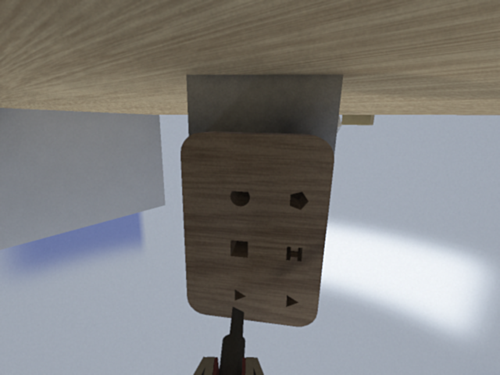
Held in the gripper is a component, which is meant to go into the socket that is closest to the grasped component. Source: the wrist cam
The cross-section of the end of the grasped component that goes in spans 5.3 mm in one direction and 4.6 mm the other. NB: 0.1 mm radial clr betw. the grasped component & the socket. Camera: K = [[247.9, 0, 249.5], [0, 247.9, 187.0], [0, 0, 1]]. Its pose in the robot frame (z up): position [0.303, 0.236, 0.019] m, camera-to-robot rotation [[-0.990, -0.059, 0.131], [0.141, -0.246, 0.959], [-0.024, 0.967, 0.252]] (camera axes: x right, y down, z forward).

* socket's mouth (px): (238, 295)
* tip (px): (236, 311)
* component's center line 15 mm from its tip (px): (233, 343)
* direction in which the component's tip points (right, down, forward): [0.01, -0.24, 0.97]
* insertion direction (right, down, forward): [0.14, -0.25, 0.96]
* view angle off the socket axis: 39°
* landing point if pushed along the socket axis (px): (240, 297)

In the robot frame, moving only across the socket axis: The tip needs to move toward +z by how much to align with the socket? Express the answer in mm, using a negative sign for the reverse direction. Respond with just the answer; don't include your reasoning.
-1

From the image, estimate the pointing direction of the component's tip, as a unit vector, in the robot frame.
[0.13, 0.99, 0.01]

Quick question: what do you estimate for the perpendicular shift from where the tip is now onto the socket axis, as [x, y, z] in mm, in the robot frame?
[0.8, 0.0, -0.9]

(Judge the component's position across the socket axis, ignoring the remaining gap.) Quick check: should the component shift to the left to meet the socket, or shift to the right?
It should shift to the left.

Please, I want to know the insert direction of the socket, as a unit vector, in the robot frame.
[0.00, 1.00, 0.00]

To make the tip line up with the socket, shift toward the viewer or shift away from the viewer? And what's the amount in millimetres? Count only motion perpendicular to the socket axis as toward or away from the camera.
1 mm toward

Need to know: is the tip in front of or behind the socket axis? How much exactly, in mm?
1 mm behind

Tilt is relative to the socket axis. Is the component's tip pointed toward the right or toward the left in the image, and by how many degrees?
Toward the left, 7°

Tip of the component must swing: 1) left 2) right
2
